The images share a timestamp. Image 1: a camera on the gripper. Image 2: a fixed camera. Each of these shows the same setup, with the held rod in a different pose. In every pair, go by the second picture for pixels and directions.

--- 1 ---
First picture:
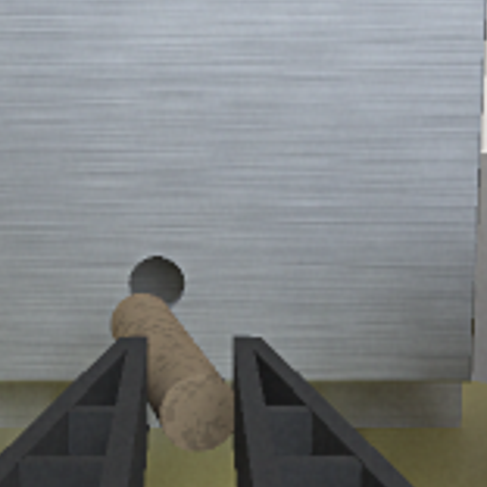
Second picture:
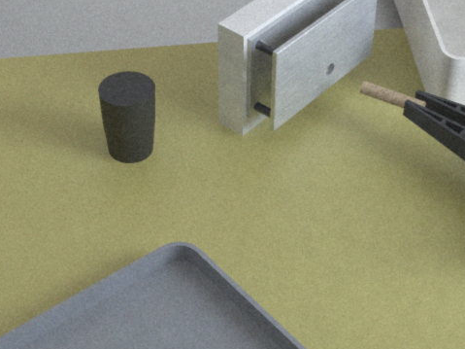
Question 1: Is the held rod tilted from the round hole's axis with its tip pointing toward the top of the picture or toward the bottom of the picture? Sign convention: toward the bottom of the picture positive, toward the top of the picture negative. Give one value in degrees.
+7
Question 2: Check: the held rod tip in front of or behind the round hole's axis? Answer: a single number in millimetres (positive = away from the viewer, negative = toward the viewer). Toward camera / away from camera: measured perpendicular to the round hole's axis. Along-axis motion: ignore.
-1.0
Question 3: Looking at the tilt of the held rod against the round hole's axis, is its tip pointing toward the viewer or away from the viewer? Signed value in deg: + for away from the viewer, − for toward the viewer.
-8
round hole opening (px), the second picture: (330, 69)
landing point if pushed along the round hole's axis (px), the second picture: (328, 70)

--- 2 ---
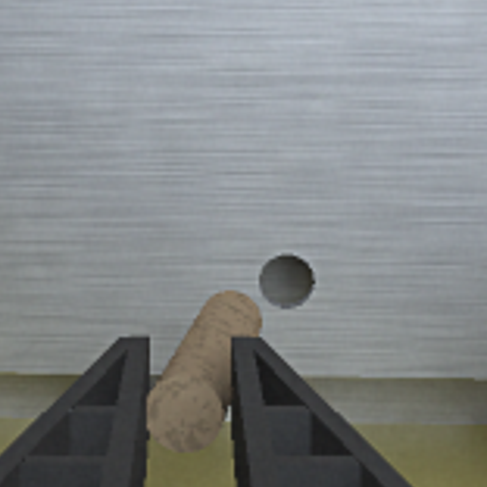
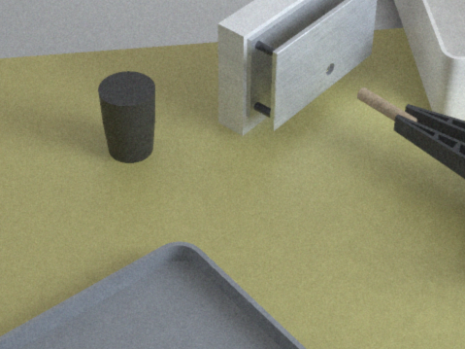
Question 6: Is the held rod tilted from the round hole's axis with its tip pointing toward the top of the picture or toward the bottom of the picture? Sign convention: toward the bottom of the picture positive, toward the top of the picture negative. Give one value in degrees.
-4
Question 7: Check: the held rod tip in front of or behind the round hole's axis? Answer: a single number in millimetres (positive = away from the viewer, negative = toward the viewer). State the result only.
-6.0
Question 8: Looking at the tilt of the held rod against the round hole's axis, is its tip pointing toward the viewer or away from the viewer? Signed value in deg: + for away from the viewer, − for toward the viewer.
+4
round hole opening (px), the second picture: (330, 69)
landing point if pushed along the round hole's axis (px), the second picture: (322, 73)

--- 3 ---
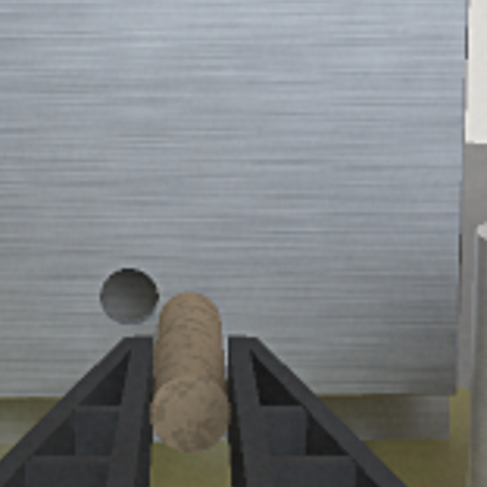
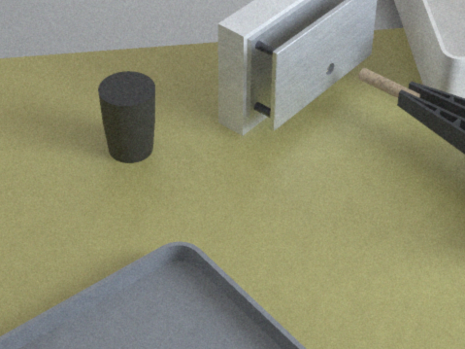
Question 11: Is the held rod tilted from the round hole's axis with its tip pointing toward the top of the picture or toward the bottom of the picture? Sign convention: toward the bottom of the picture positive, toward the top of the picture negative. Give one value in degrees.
+1
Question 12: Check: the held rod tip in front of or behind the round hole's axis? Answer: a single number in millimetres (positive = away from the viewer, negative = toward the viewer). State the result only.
+5.5
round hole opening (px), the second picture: (330, 69)
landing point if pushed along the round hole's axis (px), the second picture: (338, 62)
